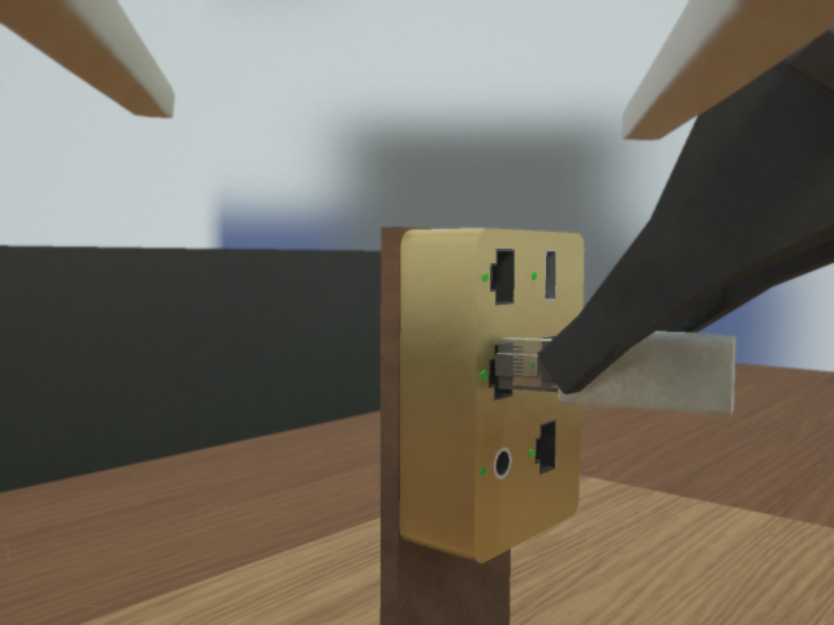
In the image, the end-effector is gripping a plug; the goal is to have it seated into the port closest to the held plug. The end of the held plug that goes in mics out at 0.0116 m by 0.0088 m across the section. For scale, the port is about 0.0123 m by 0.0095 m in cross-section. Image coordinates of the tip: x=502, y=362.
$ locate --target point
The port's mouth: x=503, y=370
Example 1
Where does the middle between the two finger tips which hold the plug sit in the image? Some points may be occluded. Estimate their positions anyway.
x=585, y=369
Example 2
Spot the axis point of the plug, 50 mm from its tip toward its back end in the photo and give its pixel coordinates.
x=727, y=374
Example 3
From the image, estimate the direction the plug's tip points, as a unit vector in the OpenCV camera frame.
[-0.90, -0.03, 0.43]
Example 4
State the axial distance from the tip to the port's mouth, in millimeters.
1.0 mm
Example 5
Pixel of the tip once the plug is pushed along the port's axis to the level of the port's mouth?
x=499, y=361
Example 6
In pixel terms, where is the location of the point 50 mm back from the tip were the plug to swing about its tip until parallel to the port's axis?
x=715, y=384
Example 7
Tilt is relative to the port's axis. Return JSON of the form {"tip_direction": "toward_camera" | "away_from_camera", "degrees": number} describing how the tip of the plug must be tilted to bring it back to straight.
{"tip_direction": "away_from_camera", "degrees": 14}
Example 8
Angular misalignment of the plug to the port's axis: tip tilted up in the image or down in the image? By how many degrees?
down, 3 degrees
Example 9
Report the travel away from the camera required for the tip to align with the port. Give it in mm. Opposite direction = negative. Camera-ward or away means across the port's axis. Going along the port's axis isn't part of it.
2.4
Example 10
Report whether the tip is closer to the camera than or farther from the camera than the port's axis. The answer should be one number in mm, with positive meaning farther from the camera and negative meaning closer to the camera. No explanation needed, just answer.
-2.4
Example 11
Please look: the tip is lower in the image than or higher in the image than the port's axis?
higher
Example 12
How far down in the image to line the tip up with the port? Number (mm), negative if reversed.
2.0
